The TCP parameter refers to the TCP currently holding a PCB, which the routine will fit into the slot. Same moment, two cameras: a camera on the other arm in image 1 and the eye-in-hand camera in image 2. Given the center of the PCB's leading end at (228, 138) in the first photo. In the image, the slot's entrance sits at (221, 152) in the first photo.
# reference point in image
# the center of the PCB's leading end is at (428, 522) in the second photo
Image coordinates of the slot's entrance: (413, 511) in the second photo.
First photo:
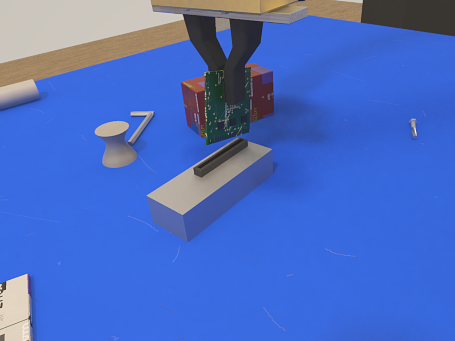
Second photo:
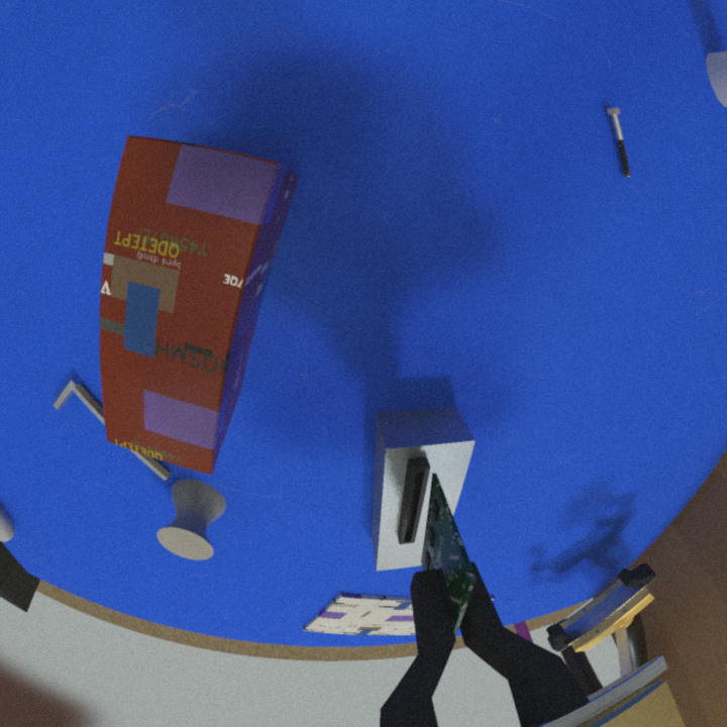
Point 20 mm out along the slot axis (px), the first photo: (219, 130)
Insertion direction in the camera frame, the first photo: [0.09, 0.84, 0.54]
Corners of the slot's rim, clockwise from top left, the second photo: (415, 472), (424, 471), (410, 541), (403, 542)
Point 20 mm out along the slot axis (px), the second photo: (422, 547)
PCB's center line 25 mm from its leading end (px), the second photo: (440, 565)
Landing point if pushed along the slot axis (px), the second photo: (422, 502)
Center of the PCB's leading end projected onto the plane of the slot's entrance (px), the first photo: (230, 150)

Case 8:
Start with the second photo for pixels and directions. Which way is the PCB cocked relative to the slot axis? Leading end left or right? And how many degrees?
Right, 1°

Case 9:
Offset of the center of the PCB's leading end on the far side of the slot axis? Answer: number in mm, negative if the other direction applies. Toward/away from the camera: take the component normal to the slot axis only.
-5.1

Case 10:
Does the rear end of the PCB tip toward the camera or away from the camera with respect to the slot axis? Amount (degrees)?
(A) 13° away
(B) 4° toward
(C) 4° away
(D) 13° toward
D

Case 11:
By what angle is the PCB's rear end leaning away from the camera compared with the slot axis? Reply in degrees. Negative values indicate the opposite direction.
-13

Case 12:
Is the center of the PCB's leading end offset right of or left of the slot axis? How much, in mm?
Right, 5.0 mm

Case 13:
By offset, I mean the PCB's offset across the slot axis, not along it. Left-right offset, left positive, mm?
-5.0 mm

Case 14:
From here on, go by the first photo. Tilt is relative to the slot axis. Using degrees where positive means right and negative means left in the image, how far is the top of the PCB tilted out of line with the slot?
5°

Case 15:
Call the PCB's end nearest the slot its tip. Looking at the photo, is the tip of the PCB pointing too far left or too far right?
It's pointing too far left.

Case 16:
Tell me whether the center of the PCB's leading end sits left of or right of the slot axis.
Right

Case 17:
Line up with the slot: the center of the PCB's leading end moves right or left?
Left
